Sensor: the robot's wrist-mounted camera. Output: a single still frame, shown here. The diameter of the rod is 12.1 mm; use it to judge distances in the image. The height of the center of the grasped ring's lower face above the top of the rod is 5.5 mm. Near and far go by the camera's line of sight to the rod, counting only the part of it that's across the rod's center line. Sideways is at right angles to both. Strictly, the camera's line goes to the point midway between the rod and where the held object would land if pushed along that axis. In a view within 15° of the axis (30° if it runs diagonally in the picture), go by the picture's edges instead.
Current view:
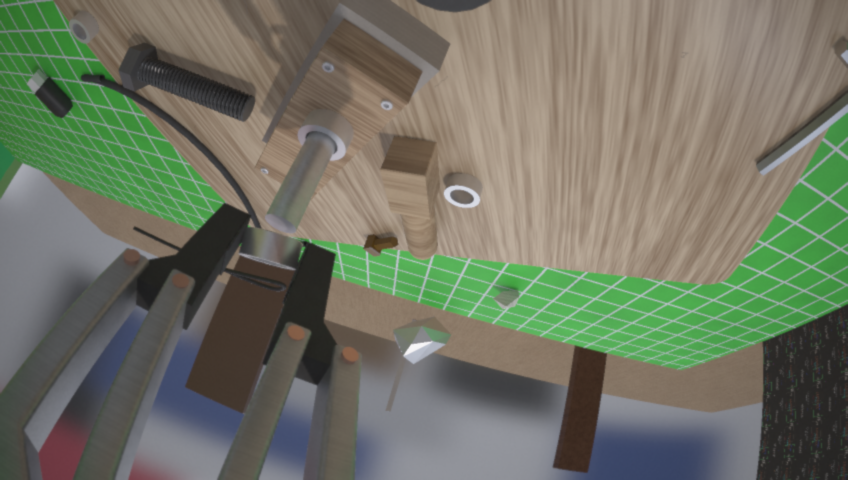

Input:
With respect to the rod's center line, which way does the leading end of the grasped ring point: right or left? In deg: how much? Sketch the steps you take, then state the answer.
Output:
Leading end at [274, 235]
10 mm back along its center line: [266, 264]
If it were straight, that would be at [262, 261]
The difference has a component of 4.9 px right
At about 2.97 px/mm, that's 4.9 / 2.97 = 1.6 mm
Its rear end leans asin(1.6 / 10) = 9° that way, so its leading end points left
Answer: left, 9°

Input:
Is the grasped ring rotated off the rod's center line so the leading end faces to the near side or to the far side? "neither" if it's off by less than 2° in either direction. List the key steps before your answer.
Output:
If it were straight, the grasped ring would be seen about 70° from end-on
It's seen about 83° from end-on
Its rear end leans 83 - 70 = 13° to the far side, so its leading end points to the near side
Answer: near side

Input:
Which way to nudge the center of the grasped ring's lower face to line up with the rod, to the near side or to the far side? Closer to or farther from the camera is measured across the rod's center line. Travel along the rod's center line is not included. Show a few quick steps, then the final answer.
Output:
Leading end at [274, 235], rod at [280, 224]
Gap along the axis ≈ 5.5 mm
Pushed straight on, it lands at [280, 222]
Its miss has a component of 1.8 px to the near side
Scale that way ≈ 1.08 px/mm
Offset = 1.8 / 1.08 = 1.7 mm
Answer: far side

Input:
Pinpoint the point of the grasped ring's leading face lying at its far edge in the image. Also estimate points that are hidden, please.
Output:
[271, 238]

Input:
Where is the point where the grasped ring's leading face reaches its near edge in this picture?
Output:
[277, 232]

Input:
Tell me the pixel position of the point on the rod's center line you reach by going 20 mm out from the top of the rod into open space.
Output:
[256, 275]

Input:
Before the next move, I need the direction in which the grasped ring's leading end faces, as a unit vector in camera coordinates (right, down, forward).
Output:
[0.21, -0.96, 0.20]
